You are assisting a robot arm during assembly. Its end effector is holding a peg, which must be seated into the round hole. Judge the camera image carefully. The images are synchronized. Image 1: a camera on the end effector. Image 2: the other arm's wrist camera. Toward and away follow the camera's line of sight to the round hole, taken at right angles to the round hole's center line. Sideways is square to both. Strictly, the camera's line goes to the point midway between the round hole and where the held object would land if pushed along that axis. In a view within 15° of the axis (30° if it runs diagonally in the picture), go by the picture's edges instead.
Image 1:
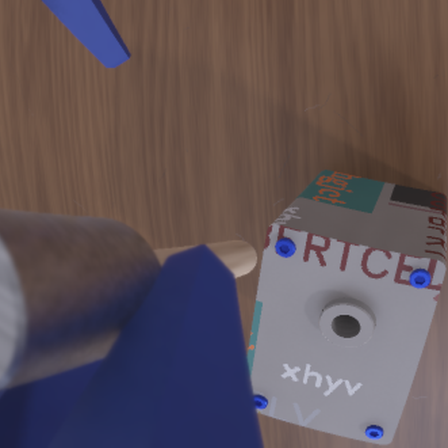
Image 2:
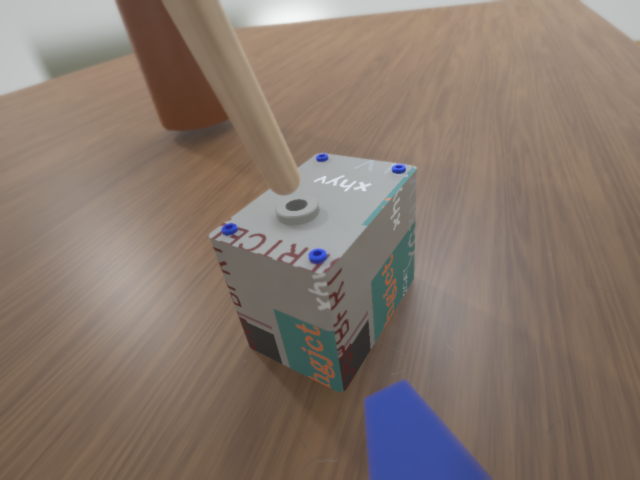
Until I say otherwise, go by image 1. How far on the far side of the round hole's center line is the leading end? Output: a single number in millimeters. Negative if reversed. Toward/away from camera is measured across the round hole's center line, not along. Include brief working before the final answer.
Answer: Image 1: leading end at [244, 256], round hole at [345, 326]
Image 2: leading end at [289, 189], round hole at [296, 205]
Let g be the gap along the axis, d the offset away from image 1's camera, and s the offset to the right in image 1
s ≈ -27.0 mm
In image 1 it looks -6.1 mm out along the axis: 0.56 g + 0.81 d + 0.14 s = -6.1
In image 2 it looks 3.5 mm out along the axis: 0.87 g + 0.27 d + 0.42 s = 3.5
Solving: g = 22.8 mm, d = -18.7 mm
=> -18.7
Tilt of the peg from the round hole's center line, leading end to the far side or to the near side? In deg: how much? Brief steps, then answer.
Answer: Leading end at [244, 256]
50 mm back along its center line: [103, 284]
If it were straight, that would be at [93, 398]
The difference has a component of 82.2 px to the near side
At about 5.22 px/mm, that's 82.2 / 5.22 = 15.7 mm
Its rear end leans asin(15.7 / 50) = 18° that way, so its leading end points to the far side
=> far side, 18 degrees
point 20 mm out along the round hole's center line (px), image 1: [327, 372]
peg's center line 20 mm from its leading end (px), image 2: [249, 112]
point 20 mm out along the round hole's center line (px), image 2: [285, 145]
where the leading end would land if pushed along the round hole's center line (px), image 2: [305, 269]
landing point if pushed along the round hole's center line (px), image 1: [279, 219]
